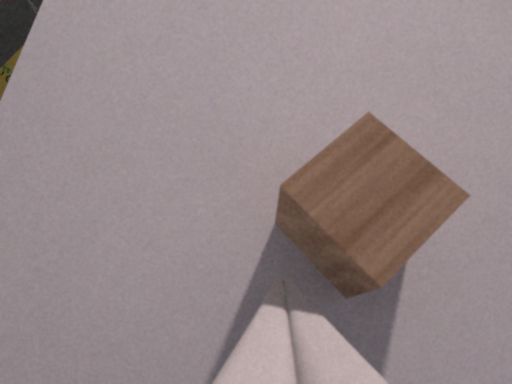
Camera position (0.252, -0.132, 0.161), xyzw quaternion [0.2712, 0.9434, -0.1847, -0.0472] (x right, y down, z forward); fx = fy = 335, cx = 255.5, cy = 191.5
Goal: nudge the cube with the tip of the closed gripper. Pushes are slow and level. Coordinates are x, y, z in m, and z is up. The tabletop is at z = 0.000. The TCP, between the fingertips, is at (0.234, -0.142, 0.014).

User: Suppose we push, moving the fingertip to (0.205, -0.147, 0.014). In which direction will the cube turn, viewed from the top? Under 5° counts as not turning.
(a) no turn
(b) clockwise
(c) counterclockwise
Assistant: a
